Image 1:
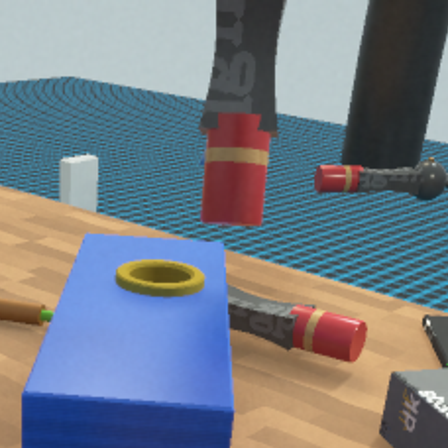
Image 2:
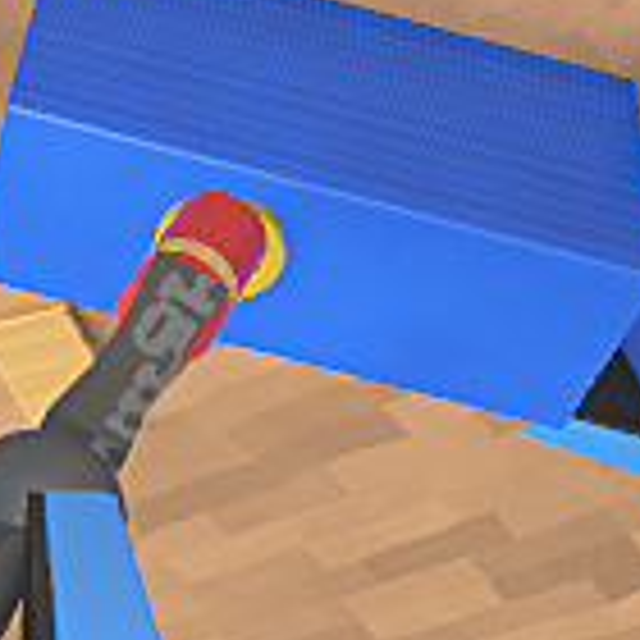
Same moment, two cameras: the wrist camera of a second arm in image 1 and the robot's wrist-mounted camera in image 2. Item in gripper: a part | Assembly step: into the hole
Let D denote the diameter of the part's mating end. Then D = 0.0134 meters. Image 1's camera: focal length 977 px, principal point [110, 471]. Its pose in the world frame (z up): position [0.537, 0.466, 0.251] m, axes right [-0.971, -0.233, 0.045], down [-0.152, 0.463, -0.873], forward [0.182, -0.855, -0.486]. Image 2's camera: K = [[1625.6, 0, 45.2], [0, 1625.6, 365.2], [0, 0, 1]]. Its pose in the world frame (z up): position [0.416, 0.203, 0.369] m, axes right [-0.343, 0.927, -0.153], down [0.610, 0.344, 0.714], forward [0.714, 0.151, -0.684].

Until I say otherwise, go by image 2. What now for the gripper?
Tilt the part's tail end 17° right and 3° away from the camera, pivoting on its leading end. Move the part 14.7 mm away from the camera. Then guide it straight in.
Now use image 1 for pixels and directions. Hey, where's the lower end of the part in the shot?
[230, 224]
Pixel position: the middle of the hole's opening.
[160, 272]
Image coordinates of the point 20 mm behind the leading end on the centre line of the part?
[239, 127]
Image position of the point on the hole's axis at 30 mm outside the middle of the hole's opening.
[170, 131]
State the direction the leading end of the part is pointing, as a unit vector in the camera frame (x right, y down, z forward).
[-0.07, 0.98, 0.21]
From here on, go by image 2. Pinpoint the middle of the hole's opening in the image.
[219, 254]
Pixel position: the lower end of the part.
[223, 229]
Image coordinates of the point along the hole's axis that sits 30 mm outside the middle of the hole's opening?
[201, 399]
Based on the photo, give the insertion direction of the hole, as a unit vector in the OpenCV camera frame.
[0.15, -0.71, 0.68]
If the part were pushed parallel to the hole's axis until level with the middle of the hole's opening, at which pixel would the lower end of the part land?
[229, 179]
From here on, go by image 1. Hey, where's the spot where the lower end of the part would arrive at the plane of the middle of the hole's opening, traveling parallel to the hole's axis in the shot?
[225, 273]
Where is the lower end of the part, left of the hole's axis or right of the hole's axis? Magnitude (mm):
14.4 mm right
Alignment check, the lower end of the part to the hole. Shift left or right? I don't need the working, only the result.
Left
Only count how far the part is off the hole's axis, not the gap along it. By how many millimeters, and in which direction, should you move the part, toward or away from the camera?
2.8 mm toward the camera
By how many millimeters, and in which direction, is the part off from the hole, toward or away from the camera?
2.8 mm away from the camera
